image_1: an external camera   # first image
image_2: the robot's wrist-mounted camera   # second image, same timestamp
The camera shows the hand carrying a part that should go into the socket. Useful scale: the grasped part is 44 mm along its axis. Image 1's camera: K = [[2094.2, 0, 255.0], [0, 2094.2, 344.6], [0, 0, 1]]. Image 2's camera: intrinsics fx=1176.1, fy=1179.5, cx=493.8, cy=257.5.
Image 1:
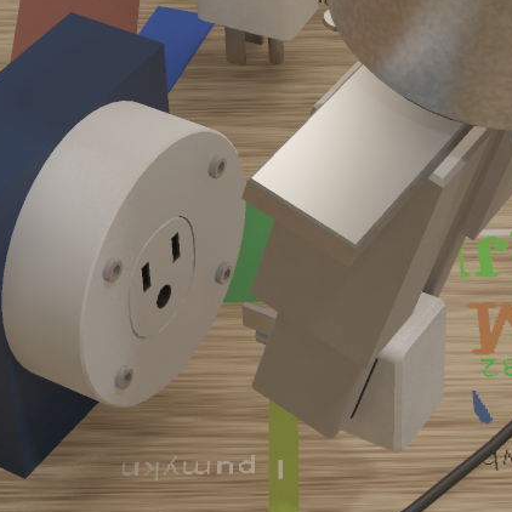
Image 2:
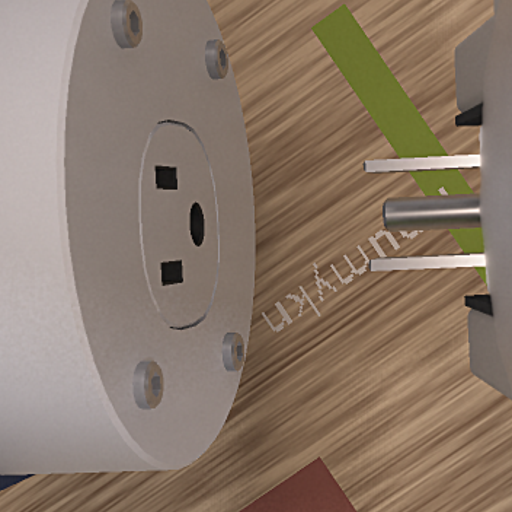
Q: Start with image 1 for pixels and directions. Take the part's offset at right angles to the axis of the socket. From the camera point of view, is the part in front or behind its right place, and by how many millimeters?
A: In front, 0.7 mm
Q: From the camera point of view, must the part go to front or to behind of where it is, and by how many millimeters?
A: To behind, 0.7 mm
